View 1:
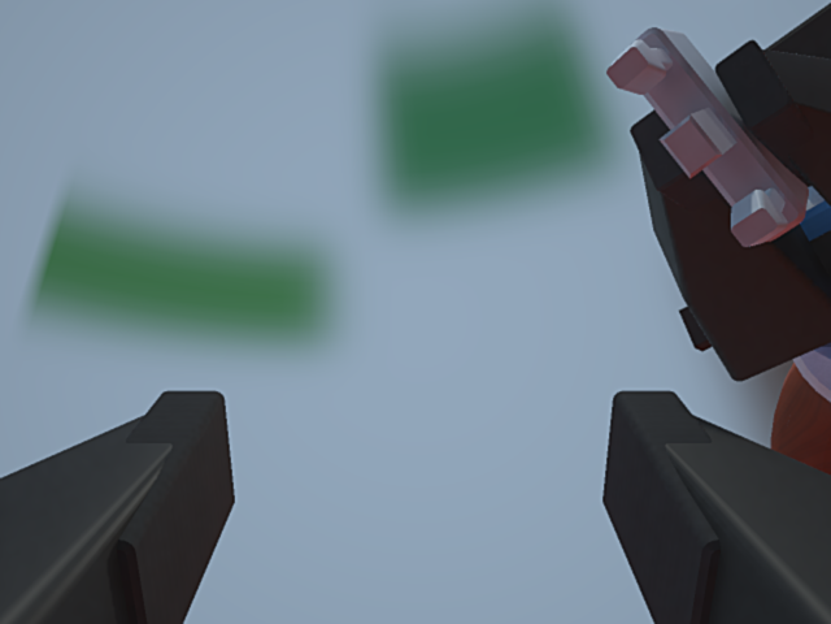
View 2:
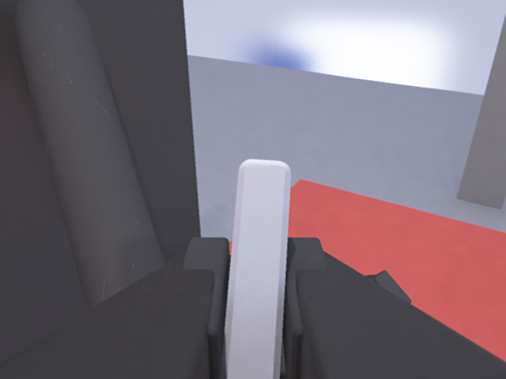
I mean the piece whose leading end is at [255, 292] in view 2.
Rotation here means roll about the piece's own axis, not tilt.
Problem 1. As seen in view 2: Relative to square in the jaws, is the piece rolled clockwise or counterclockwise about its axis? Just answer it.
clockwise
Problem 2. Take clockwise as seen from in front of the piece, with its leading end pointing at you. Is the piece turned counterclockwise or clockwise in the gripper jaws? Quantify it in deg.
counterclockwise, 4.2 degrees
